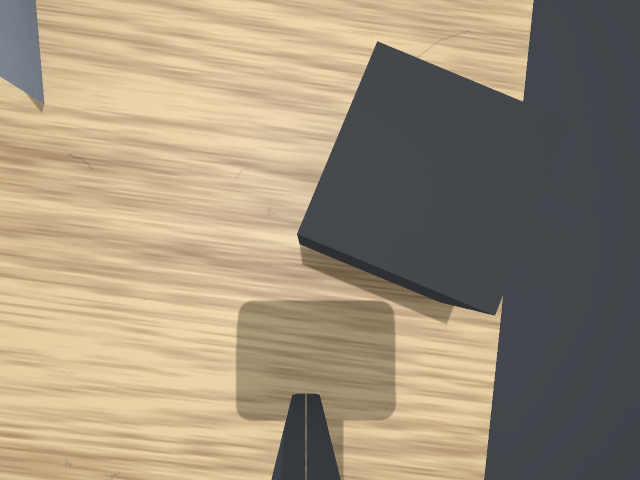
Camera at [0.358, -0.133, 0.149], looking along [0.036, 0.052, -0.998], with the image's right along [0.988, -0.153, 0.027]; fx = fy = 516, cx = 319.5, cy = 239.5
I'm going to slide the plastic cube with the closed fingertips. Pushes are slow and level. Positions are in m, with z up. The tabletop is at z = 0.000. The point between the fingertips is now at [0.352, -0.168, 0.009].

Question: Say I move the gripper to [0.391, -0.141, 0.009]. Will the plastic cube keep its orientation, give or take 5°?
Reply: No
